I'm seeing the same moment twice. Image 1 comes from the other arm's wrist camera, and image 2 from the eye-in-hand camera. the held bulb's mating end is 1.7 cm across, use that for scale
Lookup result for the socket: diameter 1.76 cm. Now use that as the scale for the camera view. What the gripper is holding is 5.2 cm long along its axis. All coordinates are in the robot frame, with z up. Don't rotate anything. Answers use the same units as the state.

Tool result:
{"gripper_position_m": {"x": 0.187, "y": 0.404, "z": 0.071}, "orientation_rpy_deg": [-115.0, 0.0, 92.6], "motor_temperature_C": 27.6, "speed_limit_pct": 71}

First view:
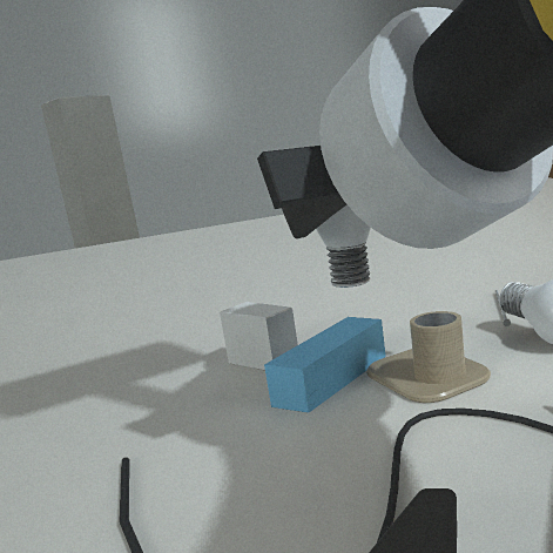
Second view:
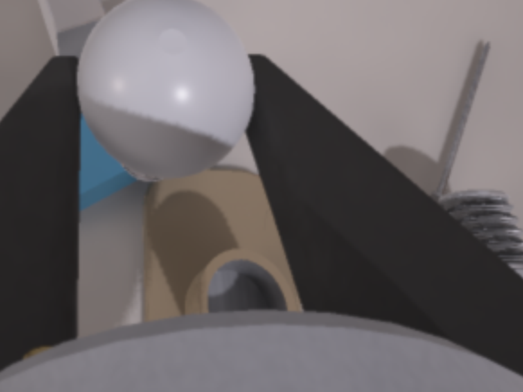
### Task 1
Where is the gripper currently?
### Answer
{"x": 0.187, "y": 0.404, "z": 0.071}

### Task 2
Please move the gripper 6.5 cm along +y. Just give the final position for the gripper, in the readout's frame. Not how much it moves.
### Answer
{"x": 0.187, "y": 0.469, "z": 0.071}

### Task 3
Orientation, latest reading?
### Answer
[-115.0, 0.0, 92.6]
